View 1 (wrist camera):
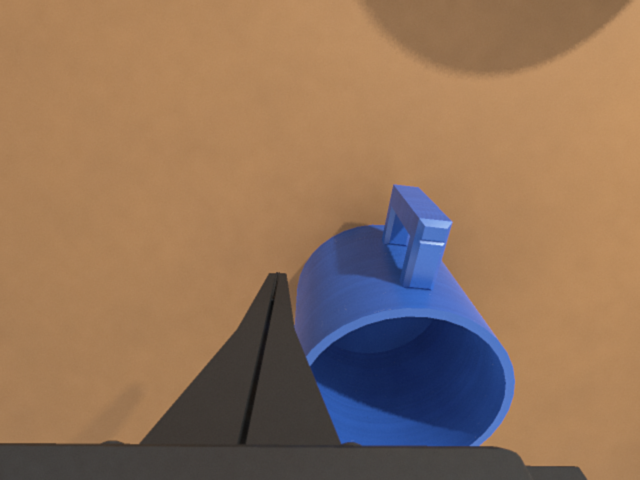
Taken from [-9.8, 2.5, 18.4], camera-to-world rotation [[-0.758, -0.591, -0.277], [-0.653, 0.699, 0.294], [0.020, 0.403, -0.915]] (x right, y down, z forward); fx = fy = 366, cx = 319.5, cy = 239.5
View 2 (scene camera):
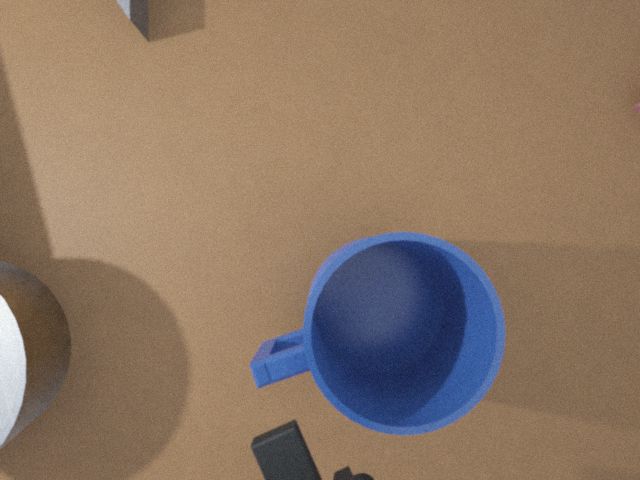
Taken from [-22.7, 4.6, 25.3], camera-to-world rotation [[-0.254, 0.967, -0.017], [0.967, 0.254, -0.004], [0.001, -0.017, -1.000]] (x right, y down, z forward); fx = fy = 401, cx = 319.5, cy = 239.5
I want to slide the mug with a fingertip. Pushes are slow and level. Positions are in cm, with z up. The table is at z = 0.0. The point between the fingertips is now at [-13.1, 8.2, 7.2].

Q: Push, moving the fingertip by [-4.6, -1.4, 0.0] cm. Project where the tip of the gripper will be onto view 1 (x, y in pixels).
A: [398, 324]

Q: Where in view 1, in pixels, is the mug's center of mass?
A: [383, 319]

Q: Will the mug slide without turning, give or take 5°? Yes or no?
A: No
